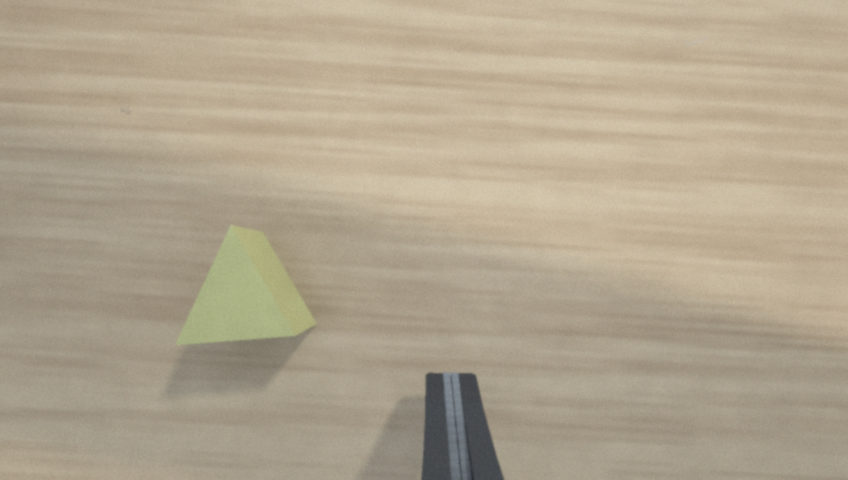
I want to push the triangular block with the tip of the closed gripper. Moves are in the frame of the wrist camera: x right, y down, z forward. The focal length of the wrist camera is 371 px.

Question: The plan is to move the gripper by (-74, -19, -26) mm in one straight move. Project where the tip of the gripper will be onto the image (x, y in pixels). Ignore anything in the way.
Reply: (168, 340)

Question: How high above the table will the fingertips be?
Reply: 36 mm

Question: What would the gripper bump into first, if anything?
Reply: Nothing
